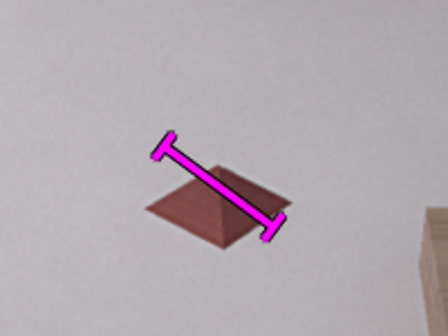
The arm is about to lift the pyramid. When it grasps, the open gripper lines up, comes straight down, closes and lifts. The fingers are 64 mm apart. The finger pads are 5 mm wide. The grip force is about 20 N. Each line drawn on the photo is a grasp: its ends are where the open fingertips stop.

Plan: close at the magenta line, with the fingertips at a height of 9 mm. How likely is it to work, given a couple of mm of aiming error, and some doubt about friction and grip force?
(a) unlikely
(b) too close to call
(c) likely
a
